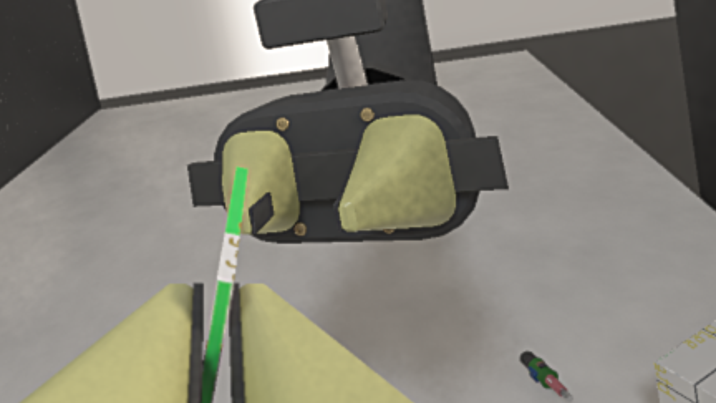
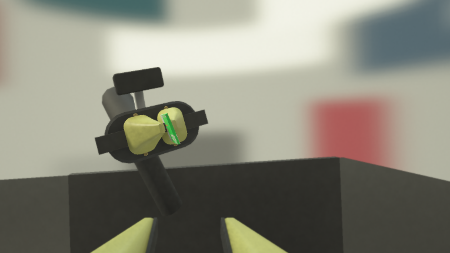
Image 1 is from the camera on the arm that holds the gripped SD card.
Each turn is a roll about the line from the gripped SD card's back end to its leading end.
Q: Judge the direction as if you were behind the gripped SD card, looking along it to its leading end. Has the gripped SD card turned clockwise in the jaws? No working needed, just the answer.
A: yes
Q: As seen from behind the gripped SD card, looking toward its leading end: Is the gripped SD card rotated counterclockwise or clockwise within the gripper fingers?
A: clockwise
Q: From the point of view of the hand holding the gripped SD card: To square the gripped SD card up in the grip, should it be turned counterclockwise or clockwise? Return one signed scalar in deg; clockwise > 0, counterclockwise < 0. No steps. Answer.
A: -9
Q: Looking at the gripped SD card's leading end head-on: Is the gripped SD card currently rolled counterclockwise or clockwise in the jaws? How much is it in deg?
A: counterclockwise, 9 degrees
